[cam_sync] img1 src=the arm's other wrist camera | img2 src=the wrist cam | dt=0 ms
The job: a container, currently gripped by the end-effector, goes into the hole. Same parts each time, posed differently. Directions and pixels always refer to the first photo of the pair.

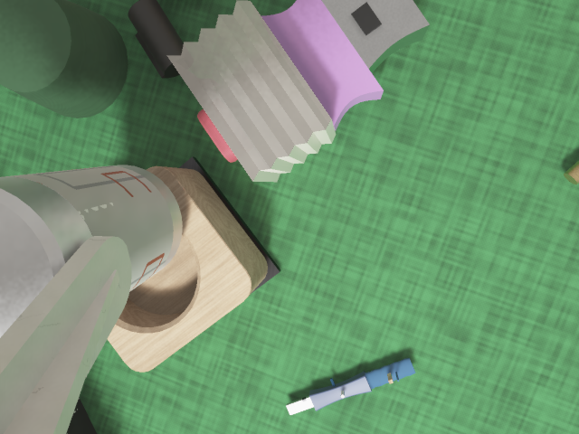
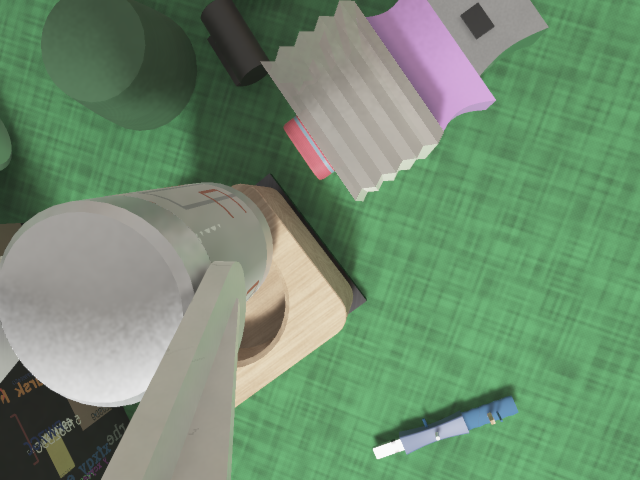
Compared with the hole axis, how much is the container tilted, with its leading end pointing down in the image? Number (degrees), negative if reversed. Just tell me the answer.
-5

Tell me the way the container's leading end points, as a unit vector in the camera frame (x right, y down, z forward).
[0.13, -0.17, 0.98]

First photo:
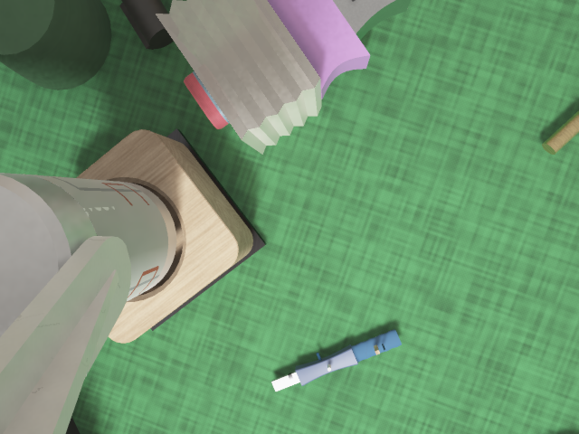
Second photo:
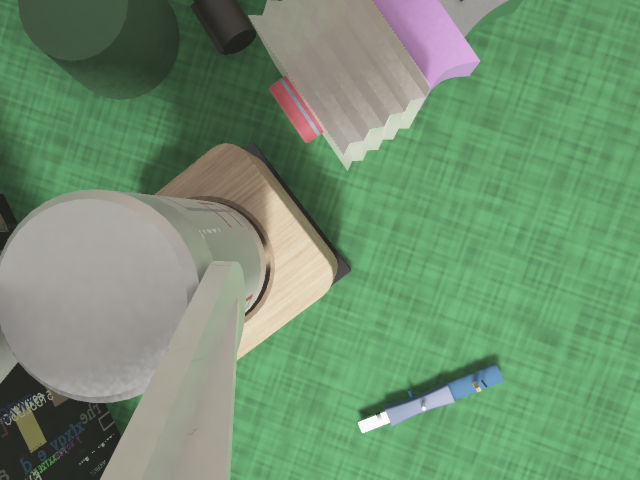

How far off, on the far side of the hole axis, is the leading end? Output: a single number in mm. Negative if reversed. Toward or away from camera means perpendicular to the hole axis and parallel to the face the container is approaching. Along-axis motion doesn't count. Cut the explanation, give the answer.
-0.4

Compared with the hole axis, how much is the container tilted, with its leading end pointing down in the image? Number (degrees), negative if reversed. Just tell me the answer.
0

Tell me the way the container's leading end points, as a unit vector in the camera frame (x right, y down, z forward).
[0.08, -0.05, 1.00]

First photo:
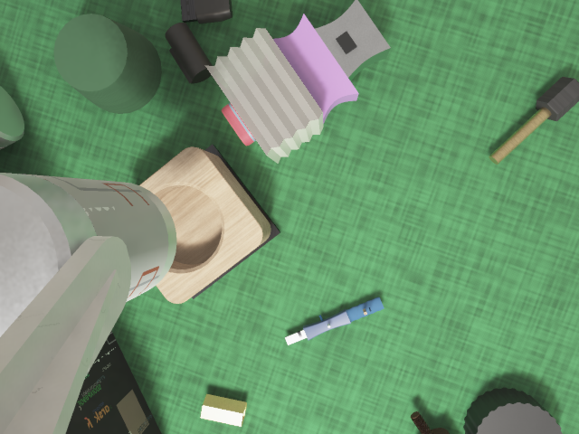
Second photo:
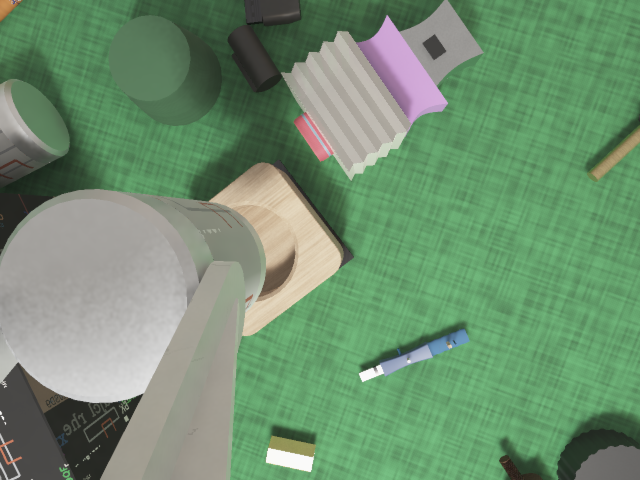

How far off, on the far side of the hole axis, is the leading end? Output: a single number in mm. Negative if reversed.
0.0

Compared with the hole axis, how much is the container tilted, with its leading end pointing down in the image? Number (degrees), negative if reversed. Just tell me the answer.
0

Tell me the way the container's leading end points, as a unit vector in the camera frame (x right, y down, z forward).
[0.08, -0.04, 1.00]
